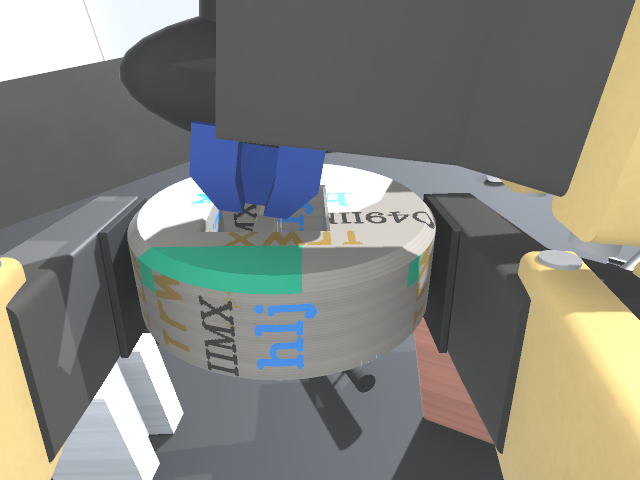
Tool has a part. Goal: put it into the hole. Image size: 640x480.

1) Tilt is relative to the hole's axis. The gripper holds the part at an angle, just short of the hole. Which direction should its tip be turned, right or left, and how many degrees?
Right, 8.9 degrees

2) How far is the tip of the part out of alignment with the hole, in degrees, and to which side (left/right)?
8.9 degrees, left

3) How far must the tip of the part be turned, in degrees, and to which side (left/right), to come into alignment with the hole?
8.9 degrees, right

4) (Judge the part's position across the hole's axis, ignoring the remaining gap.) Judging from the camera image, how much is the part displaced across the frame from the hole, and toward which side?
1.9 mm toward the left

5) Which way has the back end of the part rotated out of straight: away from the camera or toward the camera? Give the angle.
Toward the camera, 3.6°

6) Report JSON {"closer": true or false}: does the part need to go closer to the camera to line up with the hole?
{"closer": false}

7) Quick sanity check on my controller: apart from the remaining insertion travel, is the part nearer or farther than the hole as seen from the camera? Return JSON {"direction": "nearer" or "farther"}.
{"direction": "nearer"}
